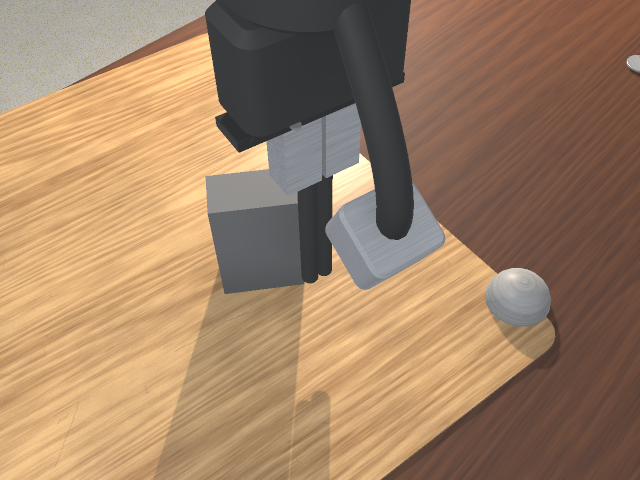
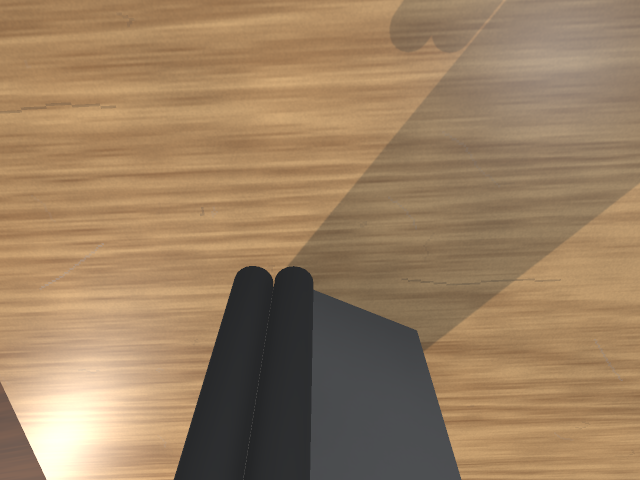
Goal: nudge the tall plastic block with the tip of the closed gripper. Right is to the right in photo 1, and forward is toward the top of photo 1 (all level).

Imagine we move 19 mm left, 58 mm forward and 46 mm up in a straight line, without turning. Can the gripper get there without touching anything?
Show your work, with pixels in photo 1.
Path of the gripper's tip: (316, 273) to (283, 148)
Height above the table: 34 mm to 79 mm
After 19 mm, a finger hits the tall plastic block at (299, 238).
Answer: No.
